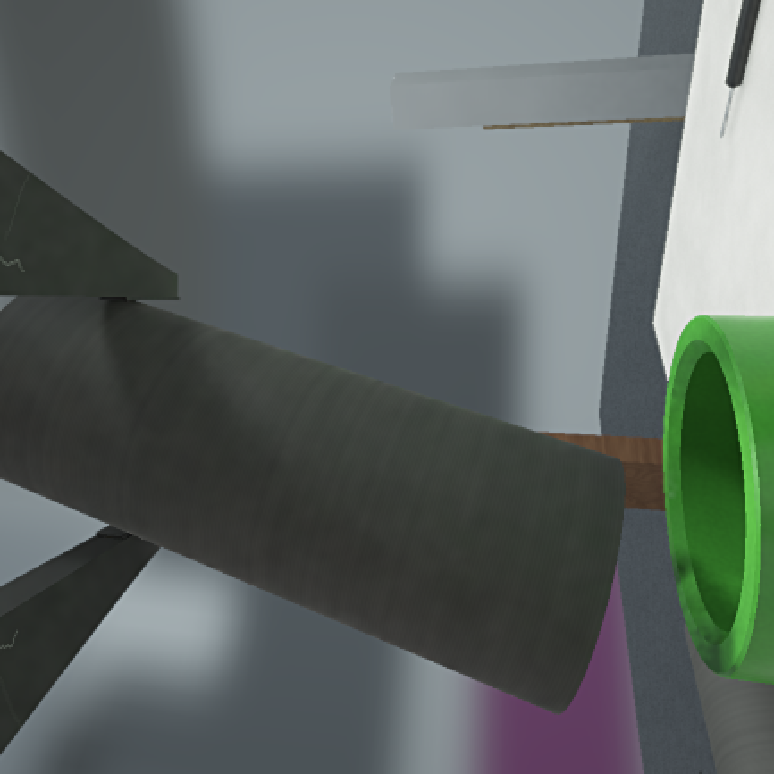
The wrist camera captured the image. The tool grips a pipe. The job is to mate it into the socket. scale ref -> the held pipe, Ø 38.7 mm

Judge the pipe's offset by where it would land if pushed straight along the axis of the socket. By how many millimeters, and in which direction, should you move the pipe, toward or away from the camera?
6.1 mm toward the camera
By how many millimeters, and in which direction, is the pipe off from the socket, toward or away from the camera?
6.1 mm away from the camera
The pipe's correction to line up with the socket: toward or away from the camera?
Toward
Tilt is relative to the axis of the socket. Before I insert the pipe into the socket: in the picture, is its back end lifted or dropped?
Lifted
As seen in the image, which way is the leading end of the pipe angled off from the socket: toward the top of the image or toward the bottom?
bottom
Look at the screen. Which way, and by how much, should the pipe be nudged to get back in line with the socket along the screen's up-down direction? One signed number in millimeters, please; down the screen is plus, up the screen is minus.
-15.1 mm
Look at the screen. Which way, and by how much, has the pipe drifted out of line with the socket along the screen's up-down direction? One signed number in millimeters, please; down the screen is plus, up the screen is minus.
+15.1 mm
